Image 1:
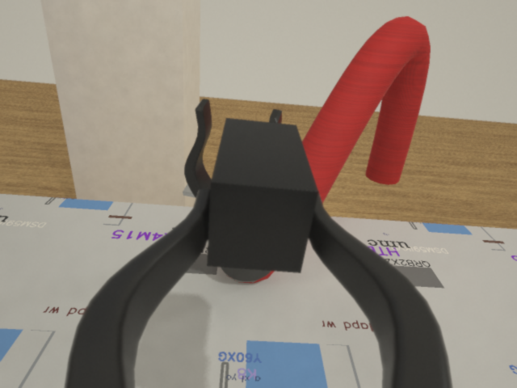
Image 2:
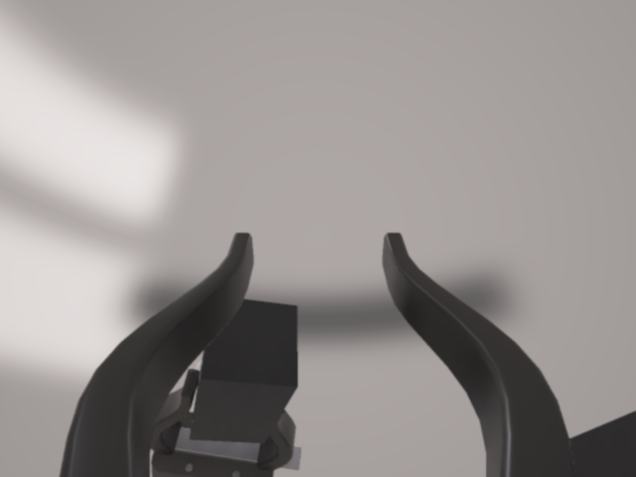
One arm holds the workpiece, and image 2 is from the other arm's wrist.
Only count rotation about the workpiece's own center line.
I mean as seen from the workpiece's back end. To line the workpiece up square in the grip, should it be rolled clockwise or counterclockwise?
Counterclockwise
